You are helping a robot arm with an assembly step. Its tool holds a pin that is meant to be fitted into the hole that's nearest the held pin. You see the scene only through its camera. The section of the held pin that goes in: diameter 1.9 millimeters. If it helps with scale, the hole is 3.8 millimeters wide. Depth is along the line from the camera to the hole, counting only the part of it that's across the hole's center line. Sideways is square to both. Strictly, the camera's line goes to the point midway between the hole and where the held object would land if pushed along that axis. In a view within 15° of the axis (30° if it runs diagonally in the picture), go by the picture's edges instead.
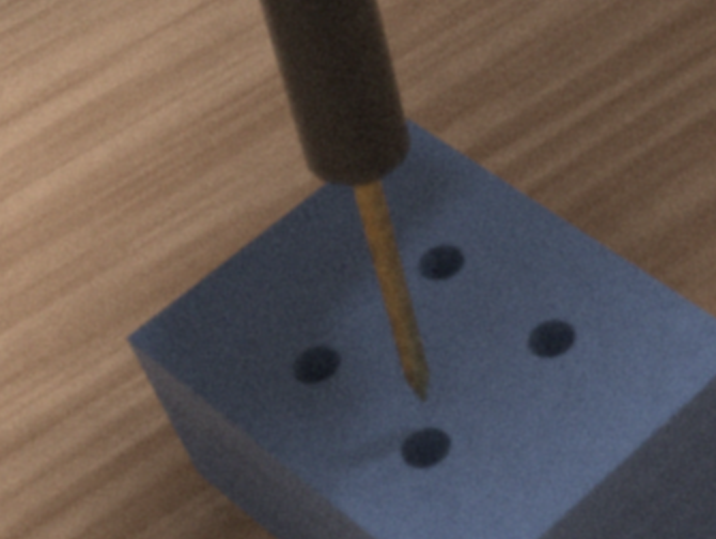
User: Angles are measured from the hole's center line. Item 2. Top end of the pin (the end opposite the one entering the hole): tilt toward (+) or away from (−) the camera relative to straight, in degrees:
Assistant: -3°
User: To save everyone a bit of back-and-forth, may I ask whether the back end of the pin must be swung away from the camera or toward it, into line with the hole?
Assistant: Toward
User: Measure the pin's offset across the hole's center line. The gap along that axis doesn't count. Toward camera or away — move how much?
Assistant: 1.9 mm toward the camera.
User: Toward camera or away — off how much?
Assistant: 1.9 mm away from the camera.
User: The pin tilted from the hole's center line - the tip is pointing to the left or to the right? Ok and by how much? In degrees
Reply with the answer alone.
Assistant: left, 5°
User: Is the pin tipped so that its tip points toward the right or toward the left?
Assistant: Its tip points toward the left.
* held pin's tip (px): (423, 401)
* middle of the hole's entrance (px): (425, 447)
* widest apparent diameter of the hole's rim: 52 px
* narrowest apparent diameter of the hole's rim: 39 px
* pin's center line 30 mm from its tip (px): (343, 93)
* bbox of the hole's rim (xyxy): [400, 427, 450, 468]
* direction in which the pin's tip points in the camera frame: [0.05, 0.72, 0.69]
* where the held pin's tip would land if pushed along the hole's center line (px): (432, 424)
